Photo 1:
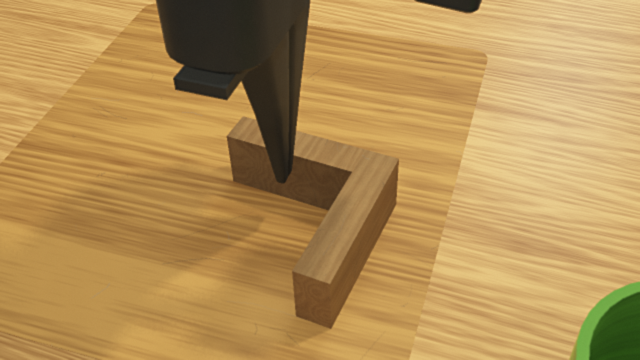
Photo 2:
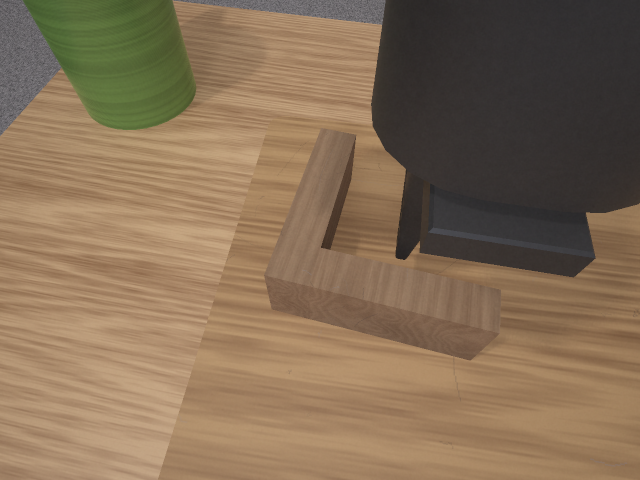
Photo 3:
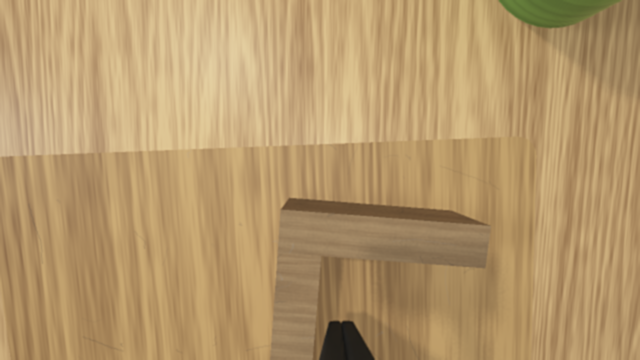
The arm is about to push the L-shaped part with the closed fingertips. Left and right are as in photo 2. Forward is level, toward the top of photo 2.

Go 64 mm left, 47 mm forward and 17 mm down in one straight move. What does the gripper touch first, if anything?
The L-shaped part
